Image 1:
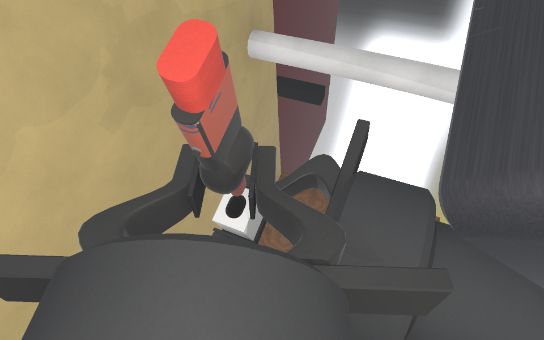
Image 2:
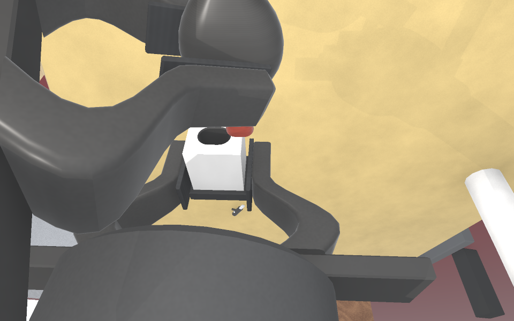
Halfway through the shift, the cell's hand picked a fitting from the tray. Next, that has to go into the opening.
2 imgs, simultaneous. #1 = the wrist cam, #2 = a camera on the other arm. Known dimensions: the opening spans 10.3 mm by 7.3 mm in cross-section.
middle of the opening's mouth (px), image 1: (235, 206)
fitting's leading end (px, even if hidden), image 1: (238, 186)
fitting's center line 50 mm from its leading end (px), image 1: (220, 138)
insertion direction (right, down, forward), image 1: [0.15, 0.38, 0.91]
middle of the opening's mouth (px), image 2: (214, 135)
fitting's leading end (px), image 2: (240, 129)
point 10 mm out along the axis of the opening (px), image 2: (210, 112)
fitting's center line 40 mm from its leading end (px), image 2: (229, 21)
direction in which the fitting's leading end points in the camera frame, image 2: [0.01, 0.51, 0.86]
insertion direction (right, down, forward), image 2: [0.02, 0.63, 0.78]
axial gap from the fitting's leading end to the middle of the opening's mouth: 0.5 mm
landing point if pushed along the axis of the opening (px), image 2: (240, 131)
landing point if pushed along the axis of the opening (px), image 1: (238, 187)

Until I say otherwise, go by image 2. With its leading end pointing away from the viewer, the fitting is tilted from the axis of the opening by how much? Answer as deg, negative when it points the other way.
+8

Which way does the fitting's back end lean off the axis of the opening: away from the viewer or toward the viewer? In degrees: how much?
toward, 8°

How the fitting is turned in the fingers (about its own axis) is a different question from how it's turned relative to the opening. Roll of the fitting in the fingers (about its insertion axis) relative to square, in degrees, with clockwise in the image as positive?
19°

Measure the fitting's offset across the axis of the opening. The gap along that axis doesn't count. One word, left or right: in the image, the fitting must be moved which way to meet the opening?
left

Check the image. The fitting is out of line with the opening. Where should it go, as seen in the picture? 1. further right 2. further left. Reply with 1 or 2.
2

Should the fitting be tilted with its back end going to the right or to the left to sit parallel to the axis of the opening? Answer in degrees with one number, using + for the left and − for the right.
-1
